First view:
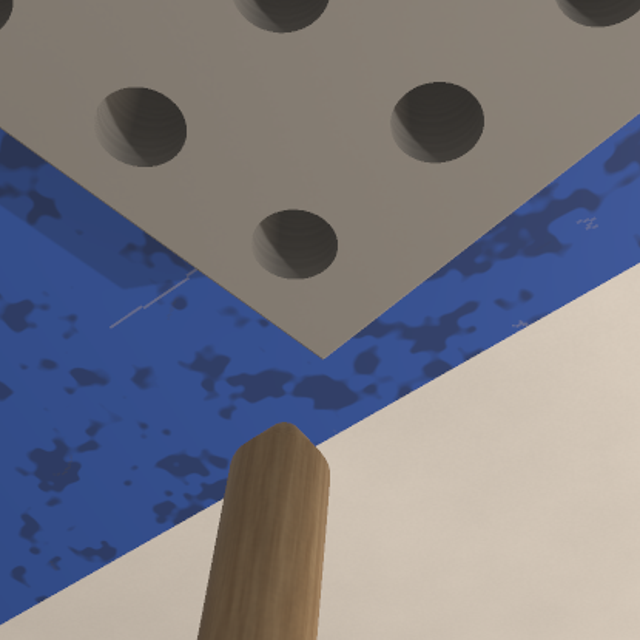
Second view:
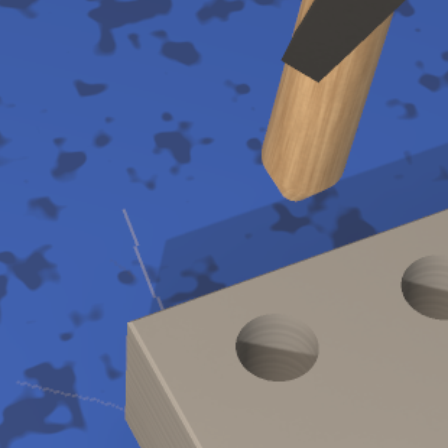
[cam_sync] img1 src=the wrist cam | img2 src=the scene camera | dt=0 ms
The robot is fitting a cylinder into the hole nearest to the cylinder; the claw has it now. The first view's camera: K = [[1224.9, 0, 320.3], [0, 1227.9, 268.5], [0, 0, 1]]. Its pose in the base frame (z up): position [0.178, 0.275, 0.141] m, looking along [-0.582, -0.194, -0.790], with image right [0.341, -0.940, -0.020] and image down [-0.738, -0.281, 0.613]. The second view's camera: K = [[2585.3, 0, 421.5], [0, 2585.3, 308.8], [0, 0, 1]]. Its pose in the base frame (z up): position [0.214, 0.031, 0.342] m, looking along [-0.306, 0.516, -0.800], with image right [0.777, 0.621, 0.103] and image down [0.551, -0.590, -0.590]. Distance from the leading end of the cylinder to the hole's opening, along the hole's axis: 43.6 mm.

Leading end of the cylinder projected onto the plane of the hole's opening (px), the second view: (277, 349)
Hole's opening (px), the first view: (294, 245)
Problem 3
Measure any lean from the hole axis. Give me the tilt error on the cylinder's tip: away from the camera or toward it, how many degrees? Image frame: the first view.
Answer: Away from the camera, 6.2°
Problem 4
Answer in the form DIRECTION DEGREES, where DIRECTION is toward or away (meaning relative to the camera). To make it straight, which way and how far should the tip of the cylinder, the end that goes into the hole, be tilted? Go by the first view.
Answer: toward 6.2
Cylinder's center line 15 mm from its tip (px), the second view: (311, 130)
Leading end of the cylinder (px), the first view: (285, 434)
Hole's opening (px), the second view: (277, 347)
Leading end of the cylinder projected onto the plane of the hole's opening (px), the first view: (296, 244)
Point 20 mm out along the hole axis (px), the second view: (284, 277)
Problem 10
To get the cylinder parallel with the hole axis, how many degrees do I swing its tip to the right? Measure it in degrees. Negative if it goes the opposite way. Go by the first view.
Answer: -2.8
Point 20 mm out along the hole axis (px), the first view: (289, 323)
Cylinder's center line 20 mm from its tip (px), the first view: (271, 538)
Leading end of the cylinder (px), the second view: (293, 190)
